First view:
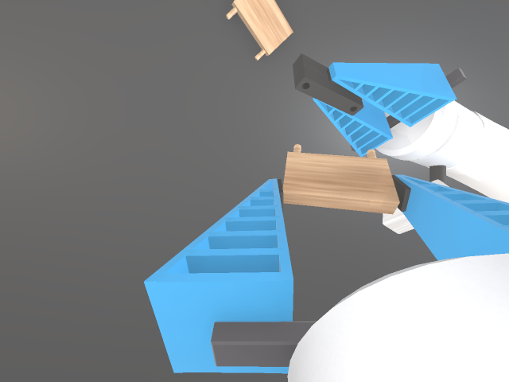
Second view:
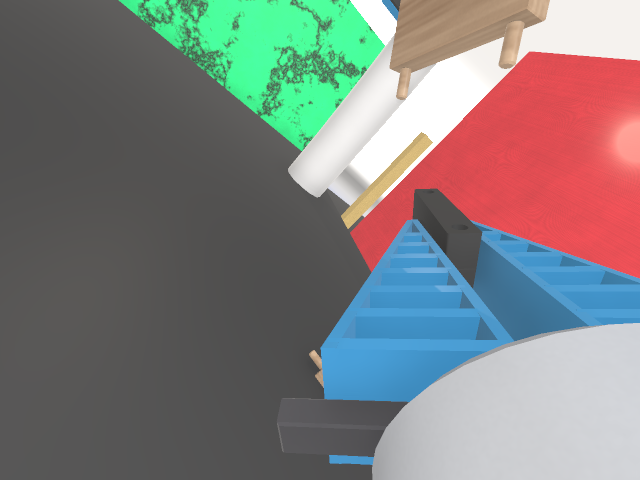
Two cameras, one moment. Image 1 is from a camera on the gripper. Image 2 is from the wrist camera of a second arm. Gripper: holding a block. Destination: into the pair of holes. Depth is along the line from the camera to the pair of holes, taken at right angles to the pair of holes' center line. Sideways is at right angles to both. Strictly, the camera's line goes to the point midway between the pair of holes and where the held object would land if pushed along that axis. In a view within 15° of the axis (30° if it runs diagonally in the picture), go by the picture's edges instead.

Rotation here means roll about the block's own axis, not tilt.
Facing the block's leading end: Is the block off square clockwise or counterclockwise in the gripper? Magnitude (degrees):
1 deg counterclockwise

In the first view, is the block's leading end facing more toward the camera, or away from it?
Away
